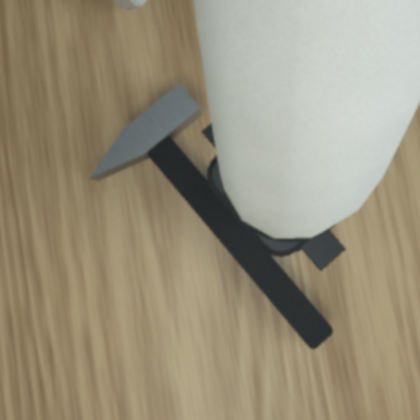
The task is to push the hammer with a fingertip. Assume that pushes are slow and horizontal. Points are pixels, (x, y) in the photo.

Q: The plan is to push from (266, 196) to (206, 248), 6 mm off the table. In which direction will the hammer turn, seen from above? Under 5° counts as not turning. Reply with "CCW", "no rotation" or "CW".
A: CW
